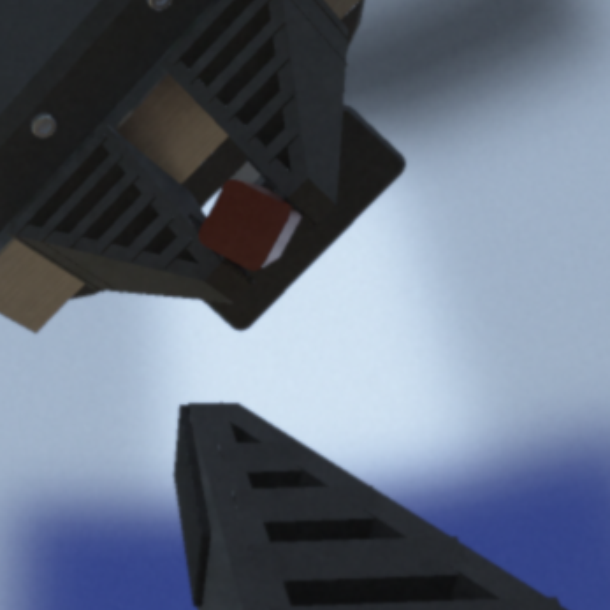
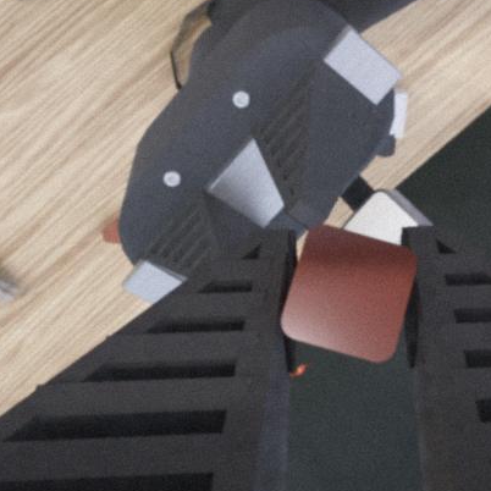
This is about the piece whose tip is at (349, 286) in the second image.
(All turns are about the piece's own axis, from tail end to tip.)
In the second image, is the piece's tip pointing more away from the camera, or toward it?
Away
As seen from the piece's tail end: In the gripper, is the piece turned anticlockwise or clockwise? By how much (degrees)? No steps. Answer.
Clockwise, 17 deg
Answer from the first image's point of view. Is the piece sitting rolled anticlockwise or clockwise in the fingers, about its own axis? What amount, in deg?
Anticlockwise, 17 deg
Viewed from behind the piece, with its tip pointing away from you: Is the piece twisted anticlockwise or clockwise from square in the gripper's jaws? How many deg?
Clockwise, 17 deg
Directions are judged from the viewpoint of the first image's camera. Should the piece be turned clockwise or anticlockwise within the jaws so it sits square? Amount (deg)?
Clockwise, 17 deg
